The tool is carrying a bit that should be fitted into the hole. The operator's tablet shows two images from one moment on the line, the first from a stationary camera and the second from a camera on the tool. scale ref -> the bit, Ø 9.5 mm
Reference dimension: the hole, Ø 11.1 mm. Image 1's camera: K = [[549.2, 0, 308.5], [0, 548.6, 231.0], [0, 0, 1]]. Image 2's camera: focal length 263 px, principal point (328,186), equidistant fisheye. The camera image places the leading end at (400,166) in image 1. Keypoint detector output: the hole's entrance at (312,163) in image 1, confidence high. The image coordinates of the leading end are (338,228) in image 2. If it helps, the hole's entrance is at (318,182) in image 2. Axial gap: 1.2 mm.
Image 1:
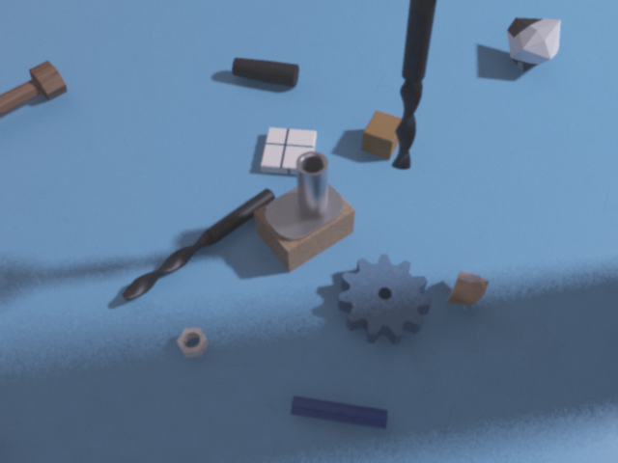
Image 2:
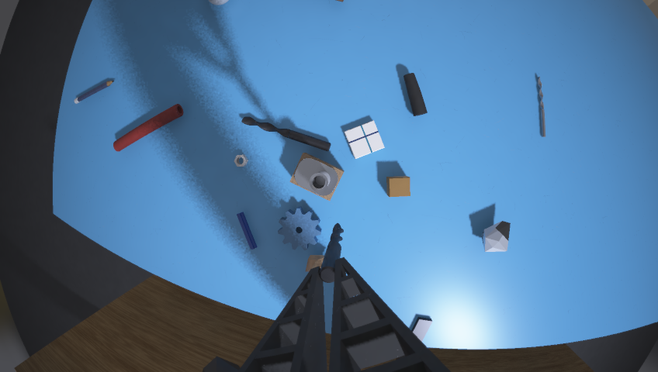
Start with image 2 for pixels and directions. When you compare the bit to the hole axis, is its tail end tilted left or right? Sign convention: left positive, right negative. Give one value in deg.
1
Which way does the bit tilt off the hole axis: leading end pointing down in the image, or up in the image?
down
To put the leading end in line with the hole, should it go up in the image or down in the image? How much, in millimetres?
up, 40 mm
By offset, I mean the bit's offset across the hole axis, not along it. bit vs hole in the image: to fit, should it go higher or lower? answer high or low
high
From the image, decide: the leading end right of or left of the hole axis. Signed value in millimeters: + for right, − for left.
18
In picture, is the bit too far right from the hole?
Yes
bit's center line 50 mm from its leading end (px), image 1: (411,87)
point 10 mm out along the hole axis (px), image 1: (312,149)
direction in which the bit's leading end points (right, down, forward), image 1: [0.05, 0.56, 0.83]
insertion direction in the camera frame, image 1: [0.01, 0.56, 0.83]
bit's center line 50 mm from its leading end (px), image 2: (335,245)
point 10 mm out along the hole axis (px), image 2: (317,183)
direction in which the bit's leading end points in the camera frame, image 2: [0.09, -0.08, 0.99]
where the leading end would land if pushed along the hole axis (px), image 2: (338,227)
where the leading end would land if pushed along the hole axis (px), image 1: (400,167)
